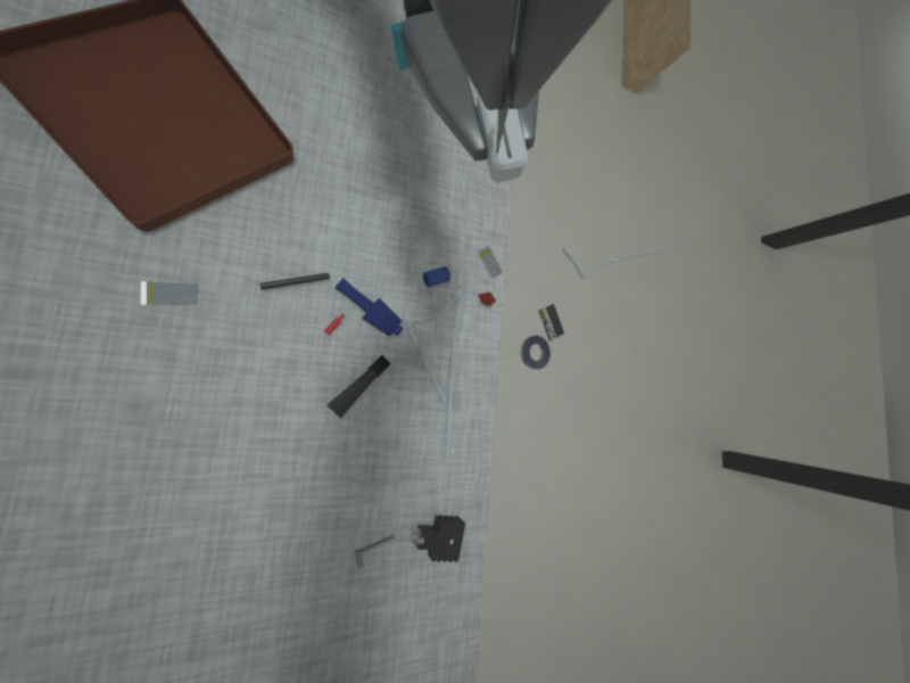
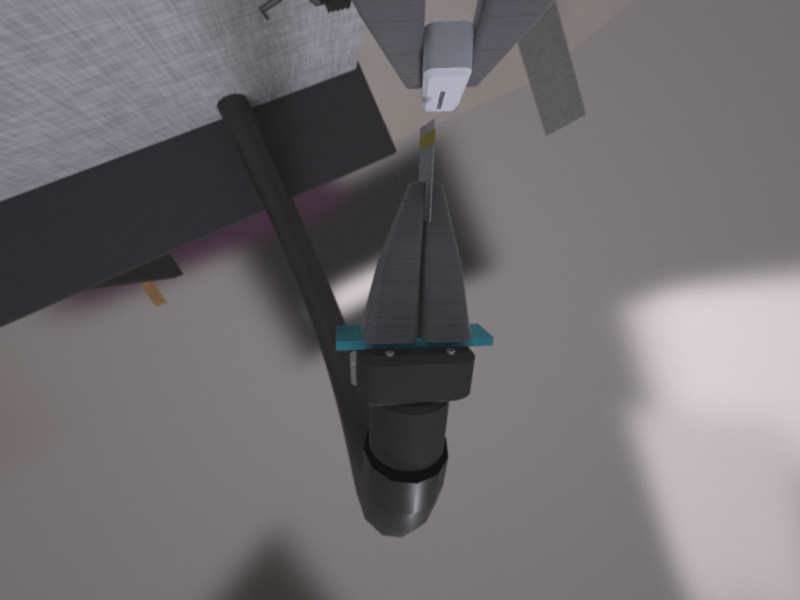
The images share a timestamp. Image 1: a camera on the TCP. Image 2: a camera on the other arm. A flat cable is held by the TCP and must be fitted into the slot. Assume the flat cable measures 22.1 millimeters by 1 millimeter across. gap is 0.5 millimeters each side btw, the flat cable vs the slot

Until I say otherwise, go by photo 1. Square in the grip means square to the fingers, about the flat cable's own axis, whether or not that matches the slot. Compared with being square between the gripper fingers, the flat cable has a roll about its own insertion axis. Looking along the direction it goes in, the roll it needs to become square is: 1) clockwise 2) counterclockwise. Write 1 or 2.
2
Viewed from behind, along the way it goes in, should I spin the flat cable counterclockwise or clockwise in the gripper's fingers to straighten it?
counterclockwise
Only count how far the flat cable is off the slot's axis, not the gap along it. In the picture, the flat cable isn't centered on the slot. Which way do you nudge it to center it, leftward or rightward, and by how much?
Rightward, 4 mm
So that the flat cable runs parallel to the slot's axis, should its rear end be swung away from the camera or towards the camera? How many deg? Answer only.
4° away
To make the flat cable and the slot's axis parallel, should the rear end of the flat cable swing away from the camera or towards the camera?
away
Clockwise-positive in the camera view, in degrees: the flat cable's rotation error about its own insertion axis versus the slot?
15°
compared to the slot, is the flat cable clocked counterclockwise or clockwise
clockwise
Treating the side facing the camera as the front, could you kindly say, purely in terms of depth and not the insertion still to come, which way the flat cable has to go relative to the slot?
Toward the back
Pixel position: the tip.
(497, 133)
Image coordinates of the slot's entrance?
(505, 135)
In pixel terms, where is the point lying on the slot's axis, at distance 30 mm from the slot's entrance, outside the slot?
(516, 93)
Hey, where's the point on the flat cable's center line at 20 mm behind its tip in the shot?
(502, 108)
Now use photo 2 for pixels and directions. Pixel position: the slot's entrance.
(440, 101)
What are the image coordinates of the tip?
(427, 123)
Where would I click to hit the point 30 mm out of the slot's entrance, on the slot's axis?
(439, 171)
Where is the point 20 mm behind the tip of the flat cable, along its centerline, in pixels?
(425, 169)
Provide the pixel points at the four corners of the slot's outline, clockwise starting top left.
(440, 91), (445, 91), (440, 109), (436, 109)
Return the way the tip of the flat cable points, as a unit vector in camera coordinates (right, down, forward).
[0.02, -0.94, -0.34]
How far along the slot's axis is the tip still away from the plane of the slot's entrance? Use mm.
8 mm
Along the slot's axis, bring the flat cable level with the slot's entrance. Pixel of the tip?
(427, 103)
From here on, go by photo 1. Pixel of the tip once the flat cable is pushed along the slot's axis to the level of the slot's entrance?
(495, 143)
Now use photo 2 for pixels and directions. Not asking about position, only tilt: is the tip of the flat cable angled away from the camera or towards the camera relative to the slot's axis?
towards
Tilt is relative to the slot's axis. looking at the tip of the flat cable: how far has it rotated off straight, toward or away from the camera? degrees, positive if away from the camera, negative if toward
-3°
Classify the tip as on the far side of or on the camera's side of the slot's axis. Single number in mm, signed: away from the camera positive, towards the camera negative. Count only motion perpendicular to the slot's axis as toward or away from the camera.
2
